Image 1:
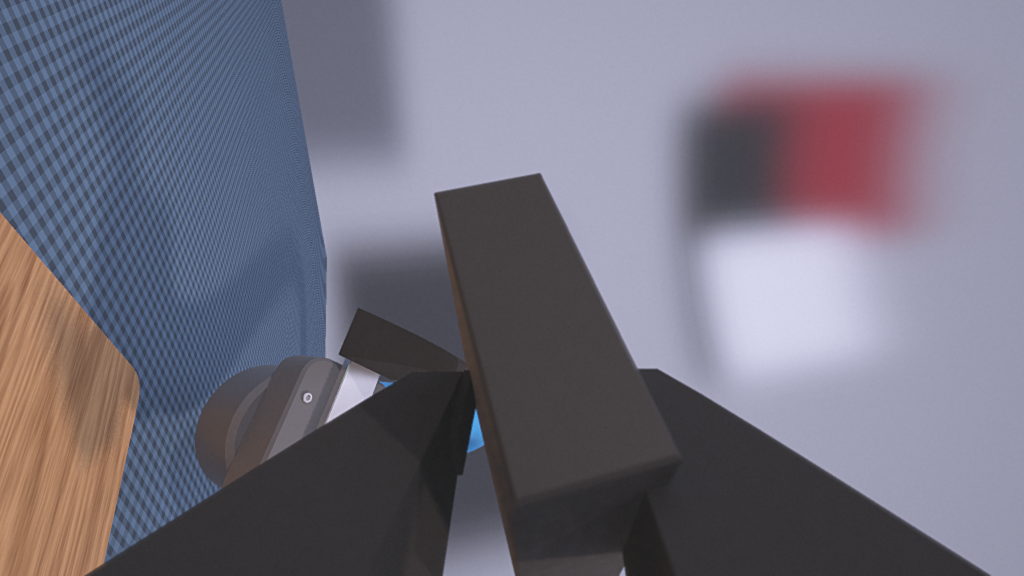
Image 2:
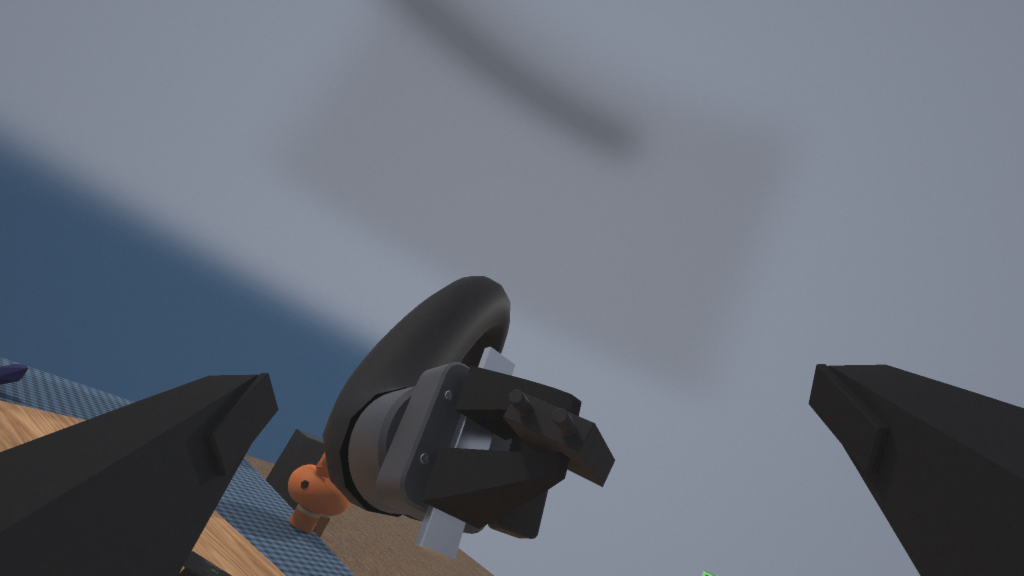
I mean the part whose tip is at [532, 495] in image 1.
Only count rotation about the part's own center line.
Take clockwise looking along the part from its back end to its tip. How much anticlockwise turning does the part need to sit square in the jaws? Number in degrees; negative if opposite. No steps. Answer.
-15.9

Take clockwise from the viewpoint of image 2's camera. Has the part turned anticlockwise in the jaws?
No
